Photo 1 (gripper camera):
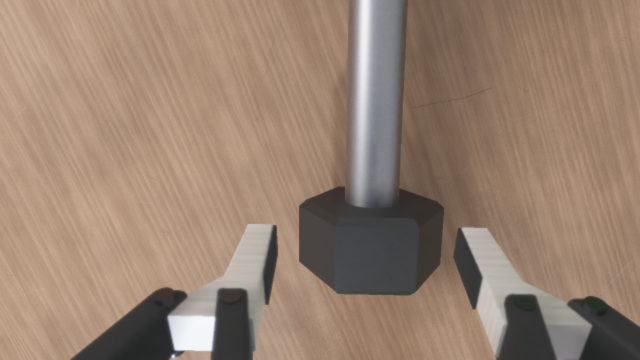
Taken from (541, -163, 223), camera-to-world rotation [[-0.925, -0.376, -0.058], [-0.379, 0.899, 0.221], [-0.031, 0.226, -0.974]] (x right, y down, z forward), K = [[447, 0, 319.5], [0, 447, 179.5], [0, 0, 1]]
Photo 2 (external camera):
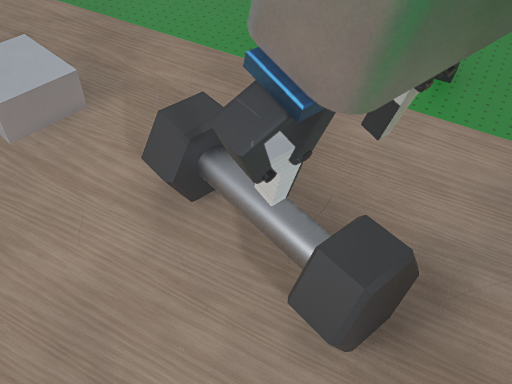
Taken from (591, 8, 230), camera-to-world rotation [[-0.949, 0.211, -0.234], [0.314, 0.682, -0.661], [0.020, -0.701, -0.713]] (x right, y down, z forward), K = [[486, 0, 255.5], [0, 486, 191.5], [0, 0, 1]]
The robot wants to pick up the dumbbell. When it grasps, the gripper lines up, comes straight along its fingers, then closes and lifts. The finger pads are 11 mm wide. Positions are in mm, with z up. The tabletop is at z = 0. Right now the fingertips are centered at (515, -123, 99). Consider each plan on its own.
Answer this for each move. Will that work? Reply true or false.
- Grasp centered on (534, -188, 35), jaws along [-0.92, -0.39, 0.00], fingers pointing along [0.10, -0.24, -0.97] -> false
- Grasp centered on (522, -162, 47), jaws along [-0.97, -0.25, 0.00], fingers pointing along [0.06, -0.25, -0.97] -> false
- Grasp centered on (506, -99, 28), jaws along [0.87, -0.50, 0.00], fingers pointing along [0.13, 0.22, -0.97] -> false
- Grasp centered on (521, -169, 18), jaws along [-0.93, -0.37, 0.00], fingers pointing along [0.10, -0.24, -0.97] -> true
